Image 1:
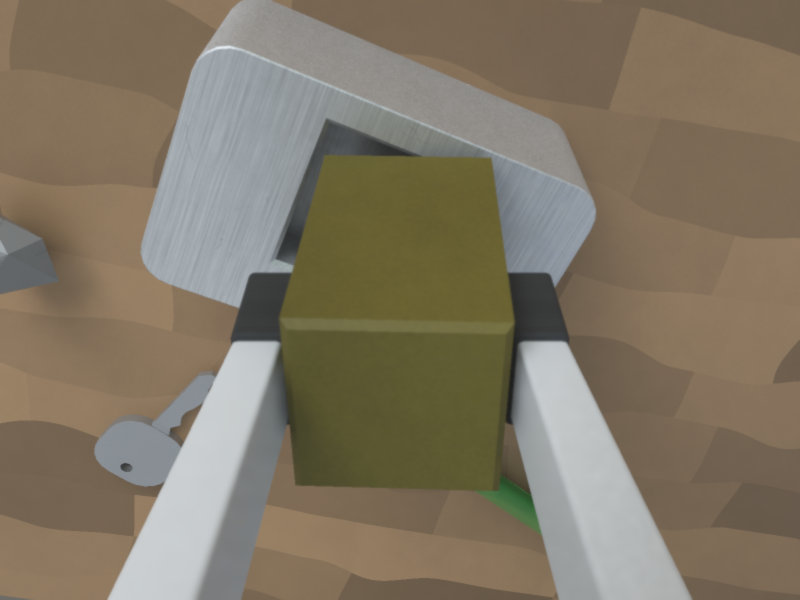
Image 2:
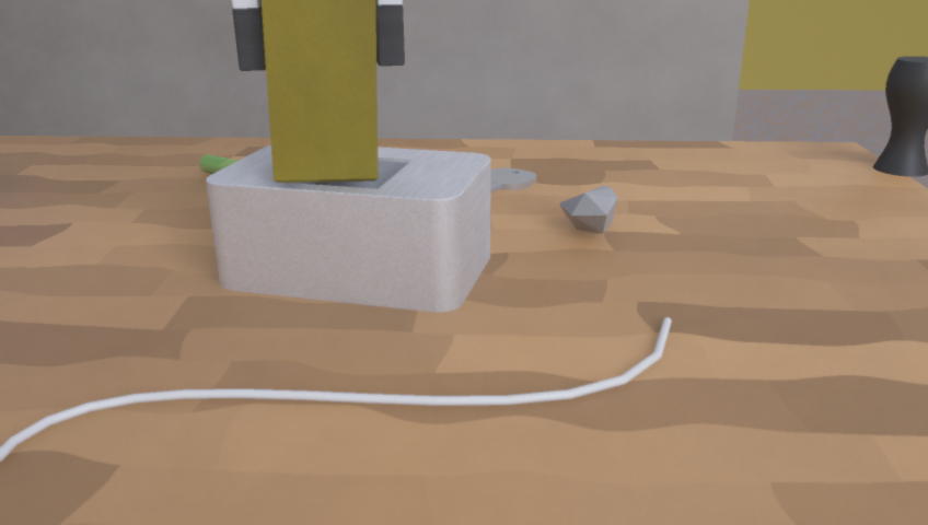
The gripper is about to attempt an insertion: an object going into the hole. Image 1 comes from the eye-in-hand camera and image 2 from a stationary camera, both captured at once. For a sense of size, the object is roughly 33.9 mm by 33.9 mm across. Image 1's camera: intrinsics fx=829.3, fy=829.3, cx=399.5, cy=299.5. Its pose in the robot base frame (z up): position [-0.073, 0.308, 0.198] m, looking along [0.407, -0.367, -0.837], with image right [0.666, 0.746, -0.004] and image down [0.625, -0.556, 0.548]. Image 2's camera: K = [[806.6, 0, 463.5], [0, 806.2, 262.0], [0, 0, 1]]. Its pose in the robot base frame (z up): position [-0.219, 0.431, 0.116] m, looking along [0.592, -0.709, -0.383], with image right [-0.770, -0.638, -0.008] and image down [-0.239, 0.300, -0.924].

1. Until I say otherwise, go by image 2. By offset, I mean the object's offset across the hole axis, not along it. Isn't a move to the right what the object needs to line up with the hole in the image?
Yes
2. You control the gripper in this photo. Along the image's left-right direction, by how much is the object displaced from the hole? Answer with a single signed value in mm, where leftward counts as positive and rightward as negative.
+6.7 mm
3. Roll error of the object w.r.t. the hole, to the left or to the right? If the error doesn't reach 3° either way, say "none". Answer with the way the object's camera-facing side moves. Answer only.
Right
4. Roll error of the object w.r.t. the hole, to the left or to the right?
Right
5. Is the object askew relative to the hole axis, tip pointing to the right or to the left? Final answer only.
Left
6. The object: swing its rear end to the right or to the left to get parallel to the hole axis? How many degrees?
Left, 2°
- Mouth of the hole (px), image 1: (376, 224)
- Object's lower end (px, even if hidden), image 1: (407, 227)
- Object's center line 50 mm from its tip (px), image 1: (399, 370)
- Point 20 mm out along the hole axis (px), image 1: (374, 272)
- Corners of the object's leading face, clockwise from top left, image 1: (331, 158), (485, 160), (477, 290), (337, 287)
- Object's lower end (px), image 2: (326, 168)
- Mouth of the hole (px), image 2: (346, 170)
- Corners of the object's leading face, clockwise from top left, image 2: (283, 157), (370, 156), (374, 181), (277, 182)
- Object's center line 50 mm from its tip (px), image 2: (320, 19)
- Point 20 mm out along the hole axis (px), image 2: (342, 113)
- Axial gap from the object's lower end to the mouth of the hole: 0.7 mm
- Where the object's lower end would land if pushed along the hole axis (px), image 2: (327, 170)
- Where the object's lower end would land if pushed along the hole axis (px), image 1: (407, 225)
